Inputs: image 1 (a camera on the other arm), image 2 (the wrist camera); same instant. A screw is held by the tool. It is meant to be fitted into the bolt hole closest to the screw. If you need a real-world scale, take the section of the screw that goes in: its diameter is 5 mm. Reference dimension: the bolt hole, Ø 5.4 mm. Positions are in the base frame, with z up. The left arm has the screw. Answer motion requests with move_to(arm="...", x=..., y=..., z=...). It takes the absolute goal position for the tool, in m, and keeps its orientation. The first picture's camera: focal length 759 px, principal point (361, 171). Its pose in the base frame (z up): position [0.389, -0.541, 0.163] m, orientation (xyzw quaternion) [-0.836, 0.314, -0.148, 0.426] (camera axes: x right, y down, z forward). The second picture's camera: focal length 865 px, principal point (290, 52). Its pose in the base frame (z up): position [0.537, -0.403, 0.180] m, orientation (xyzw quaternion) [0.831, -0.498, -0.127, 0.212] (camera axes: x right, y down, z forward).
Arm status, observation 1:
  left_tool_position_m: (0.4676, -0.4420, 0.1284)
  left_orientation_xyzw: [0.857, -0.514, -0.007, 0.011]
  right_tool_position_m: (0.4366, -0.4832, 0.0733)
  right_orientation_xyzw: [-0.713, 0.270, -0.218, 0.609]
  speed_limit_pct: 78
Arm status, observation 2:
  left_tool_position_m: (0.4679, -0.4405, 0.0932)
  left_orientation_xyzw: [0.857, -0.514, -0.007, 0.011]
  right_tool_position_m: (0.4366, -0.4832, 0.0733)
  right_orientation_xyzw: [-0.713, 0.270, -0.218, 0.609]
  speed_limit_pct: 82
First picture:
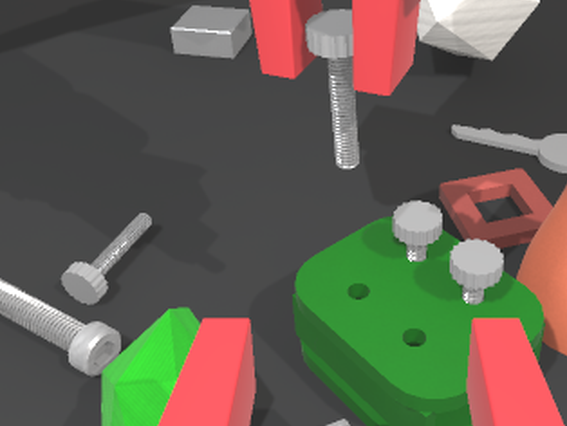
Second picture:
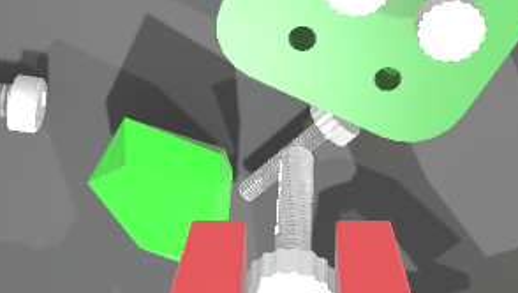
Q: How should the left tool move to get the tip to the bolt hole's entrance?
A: move_to(arm="left", x=0.4692, y=-0.4412, z=0.0552)
